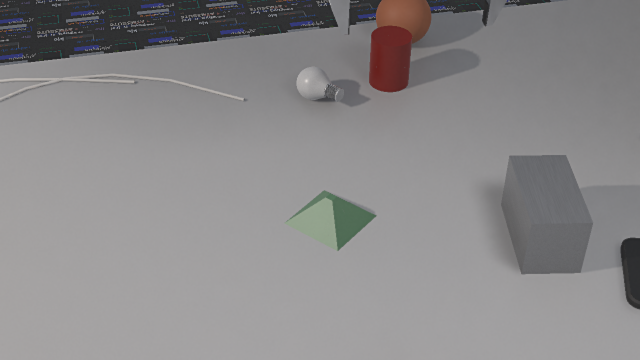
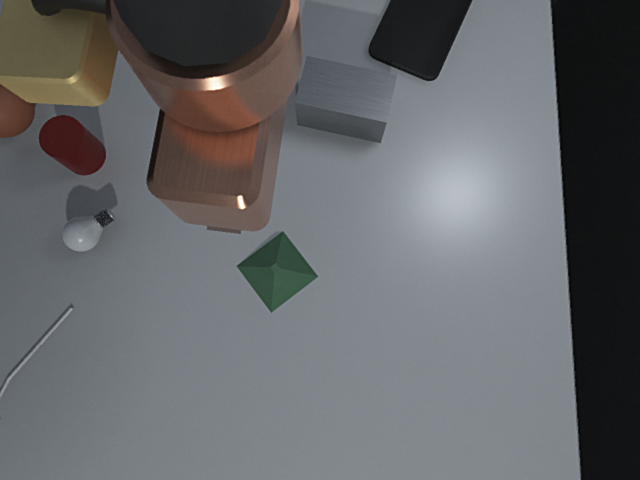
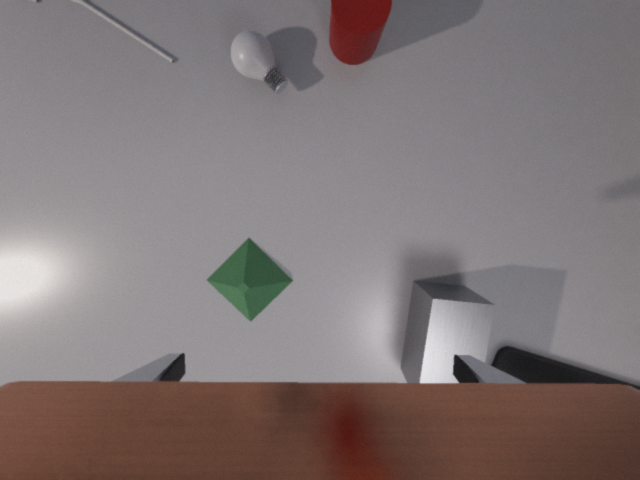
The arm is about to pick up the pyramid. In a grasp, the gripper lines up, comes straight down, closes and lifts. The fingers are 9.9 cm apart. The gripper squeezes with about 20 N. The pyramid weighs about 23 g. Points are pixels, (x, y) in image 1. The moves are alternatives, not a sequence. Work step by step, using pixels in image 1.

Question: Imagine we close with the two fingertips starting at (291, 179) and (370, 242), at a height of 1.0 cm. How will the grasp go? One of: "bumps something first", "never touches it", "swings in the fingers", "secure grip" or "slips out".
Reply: Way in: clear.
The fingers overlap it by 1.3 cm from their tips.
They meet a corner or a slope.
That's too steep for friction to hold.
Answer: slips out

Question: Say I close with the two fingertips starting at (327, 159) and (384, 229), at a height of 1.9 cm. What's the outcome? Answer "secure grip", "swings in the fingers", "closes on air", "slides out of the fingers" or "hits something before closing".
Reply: Way in: clear.
Between the pads: nothing. They close 0.6 cm short of it.
Answer: closes on air
